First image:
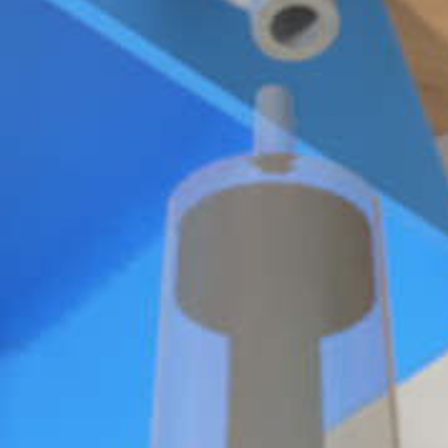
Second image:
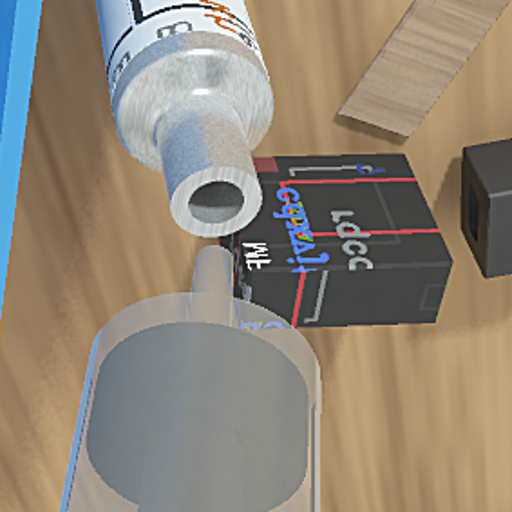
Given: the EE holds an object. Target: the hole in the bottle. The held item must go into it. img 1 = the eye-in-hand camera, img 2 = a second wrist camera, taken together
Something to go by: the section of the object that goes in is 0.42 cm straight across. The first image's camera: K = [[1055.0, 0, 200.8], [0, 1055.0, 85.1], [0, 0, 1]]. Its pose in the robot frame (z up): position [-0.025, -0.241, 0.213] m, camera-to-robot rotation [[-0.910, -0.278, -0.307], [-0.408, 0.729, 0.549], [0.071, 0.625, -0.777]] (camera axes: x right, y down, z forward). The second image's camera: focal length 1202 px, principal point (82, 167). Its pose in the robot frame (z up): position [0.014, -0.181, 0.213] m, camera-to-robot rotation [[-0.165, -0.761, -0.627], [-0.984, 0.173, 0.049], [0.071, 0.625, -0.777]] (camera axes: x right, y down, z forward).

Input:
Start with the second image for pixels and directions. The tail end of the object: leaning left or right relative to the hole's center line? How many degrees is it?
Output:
left, 13 degrees
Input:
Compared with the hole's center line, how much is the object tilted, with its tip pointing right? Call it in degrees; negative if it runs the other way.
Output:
13
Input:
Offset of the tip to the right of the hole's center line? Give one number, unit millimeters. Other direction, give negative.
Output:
-1
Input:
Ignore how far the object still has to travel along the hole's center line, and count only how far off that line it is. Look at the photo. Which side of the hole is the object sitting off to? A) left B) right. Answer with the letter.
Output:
A
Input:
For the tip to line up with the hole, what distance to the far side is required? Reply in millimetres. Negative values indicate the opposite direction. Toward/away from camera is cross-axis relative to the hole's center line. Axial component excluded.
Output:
4
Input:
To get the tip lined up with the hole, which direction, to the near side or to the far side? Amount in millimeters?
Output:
far side, 4 mm
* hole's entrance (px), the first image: (295, 26)
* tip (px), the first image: (273, 96)
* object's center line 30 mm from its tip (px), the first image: (274, 387)
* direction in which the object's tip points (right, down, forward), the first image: [0.04, -0.77, 0.64]
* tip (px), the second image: (215, 258)
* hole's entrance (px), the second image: (216, 202)
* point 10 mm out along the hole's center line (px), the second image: (233, 271)
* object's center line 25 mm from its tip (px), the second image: (191, 488)
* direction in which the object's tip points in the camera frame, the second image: [0.15, -0.63, 0.76]
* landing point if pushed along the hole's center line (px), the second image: (196, 179)
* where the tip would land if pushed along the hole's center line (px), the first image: (260, 28)
